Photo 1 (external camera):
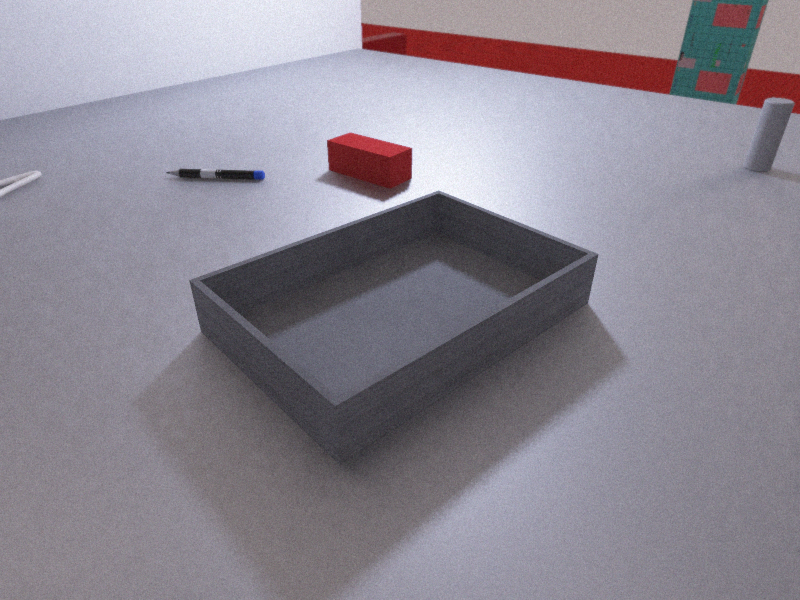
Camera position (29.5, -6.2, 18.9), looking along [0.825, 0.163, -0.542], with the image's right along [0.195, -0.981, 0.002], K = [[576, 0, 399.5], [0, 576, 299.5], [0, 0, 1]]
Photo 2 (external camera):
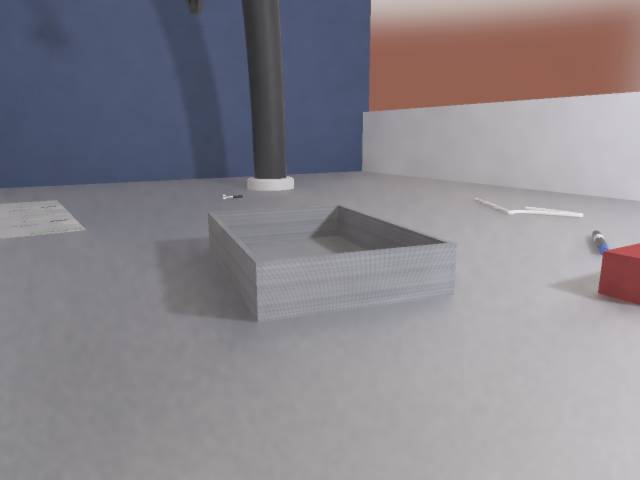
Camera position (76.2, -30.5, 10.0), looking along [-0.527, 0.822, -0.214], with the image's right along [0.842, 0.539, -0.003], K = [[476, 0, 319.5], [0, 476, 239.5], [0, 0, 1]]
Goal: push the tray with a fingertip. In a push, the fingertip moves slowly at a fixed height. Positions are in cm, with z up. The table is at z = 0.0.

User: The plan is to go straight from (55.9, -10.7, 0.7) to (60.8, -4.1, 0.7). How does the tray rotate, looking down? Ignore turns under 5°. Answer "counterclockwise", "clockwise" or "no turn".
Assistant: counterclockwise
